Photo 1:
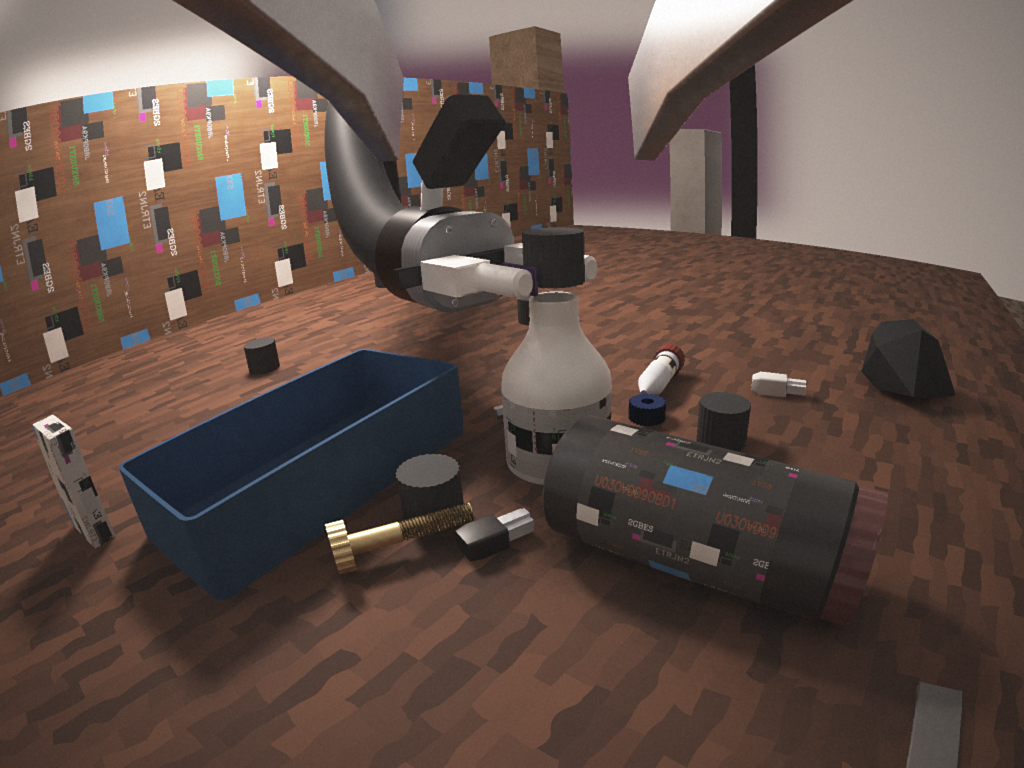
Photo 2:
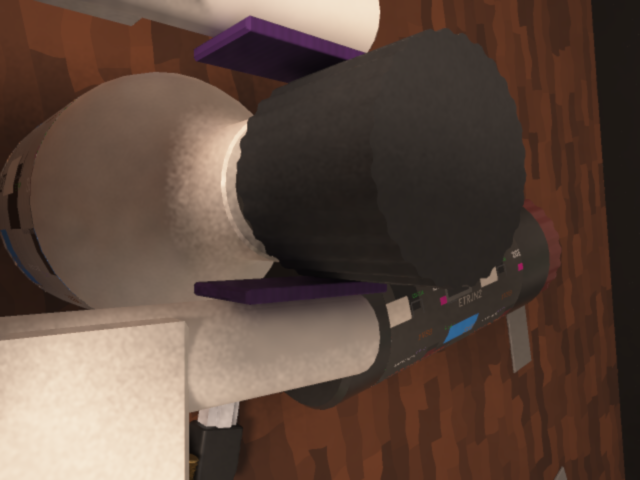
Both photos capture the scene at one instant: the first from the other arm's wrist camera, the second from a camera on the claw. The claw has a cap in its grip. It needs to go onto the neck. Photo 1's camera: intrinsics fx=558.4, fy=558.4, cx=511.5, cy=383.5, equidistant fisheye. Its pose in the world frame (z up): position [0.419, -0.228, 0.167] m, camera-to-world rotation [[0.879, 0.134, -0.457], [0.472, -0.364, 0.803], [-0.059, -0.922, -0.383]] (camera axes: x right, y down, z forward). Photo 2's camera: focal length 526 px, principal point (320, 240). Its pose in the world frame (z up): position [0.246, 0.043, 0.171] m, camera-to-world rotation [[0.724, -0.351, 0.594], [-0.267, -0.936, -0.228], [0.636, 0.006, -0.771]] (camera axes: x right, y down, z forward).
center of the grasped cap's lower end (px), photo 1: (554, 281)
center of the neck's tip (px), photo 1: (553, 296)
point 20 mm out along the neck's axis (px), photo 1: (551, 259)
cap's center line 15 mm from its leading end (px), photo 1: (553, 253)
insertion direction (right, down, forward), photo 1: [0.06, 0.92, 0.38]
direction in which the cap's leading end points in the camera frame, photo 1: [0.05, 0.92, 0.39]
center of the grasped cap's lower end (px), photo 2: (321, 179)
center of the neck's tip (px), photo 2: (289, 187)
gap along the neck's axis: 8 mm
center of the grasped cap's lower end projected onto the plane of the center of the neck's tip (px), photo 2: (291, 183)
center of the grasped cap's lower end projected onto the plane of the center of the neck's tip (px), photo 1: (555, 296)
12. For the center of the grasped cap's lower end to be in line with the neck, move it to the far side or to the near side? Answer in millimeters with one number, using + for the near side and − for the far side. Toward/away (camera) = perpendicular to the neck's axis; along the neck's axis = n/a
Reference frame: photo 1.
0
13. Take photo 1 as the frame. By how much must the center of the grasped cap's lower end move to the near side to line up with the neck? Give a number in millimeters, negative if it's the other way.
0
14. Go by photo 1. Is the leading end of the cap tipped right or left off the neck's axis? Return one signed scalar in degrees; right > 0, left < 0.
-1
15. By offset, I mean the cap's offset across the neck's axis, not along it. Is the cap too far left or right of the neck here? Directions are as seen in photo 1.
right
